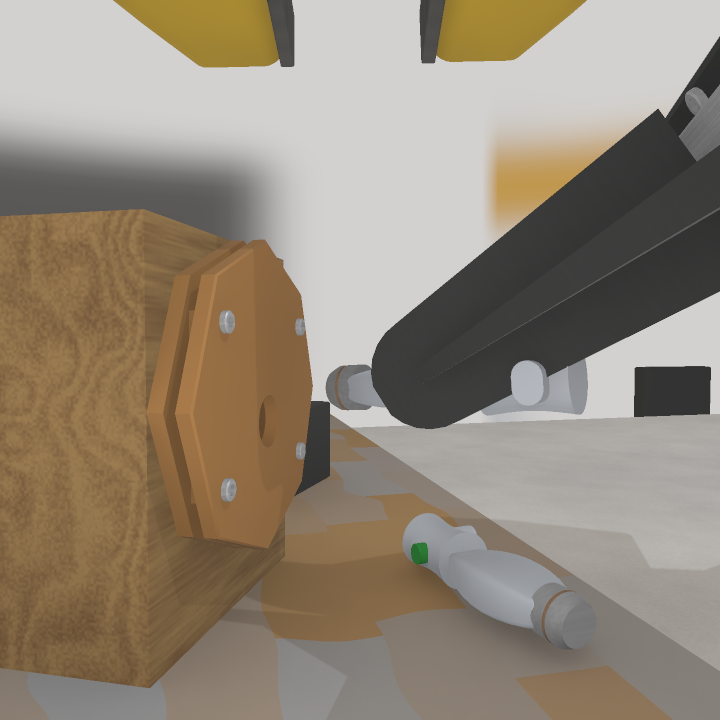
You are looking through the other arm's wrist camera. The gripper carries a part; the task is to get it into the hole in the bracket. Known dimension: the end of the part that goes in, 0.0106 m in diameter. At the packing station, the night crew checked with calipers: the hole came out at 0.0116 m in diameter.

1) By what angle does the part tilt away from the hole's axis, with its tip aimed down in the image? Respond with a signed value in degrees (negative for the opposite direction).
2
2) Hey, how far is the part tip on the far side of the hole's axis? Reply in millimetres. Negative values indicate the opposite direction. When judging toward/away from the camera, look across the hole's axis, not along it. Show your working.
Tip at (336, 388), hole at (268, 421)
Gap along the axis ≈ 11.6 mm
Pushed straight in, it lands at (290, 387)
Its miss has a component of 20.1 px away from the camera
Scale that way ≈ 1.49 px/mm
Offset = 20.1 / 1.49 = 13.5 mm
Final answer: 13.5
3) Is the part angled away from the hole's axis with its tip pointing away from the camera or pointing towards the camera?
away
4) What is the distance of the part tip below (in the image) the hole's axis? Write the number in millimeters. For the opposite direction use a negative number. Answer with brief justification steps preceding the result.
Tip at (336, 388), hole at (268, 421)
Gap along the axis ≈ 11.6 mm
Pushed straight in, it lands at (290, 387)
Its miss has a component of 33.9 px up in the image
Scale that way ≈ 4.32 px/mm
Offset = 33.9 / 4.32 = 7.8 mm
Final answer: -7.8
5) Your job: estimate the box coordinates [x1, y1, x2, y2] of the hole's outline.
[259, 394, 278, 447]
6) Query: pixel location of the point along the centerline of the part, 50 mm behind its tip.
(543, 379)
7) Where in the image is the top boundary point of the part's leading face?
(336, 371)
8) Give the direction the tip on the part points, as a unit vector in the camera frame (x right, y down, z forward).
[-0.83, 0.05, 0.55]
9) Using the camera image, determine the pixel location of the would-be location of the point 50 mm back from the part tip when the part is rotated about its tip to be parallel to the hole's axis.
(554, 392)
